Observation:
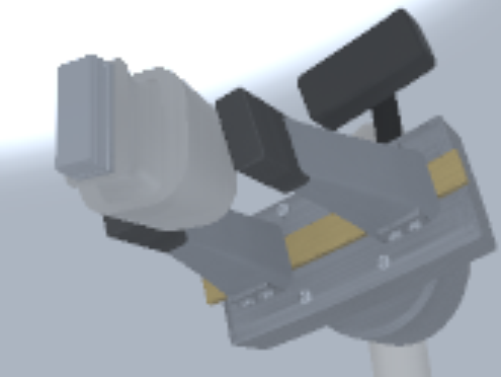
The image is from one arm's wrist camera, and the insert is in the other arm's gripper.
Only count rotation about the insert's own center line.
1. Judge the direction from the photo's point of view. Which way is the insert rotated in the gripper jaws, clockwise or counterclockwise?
Clockwise
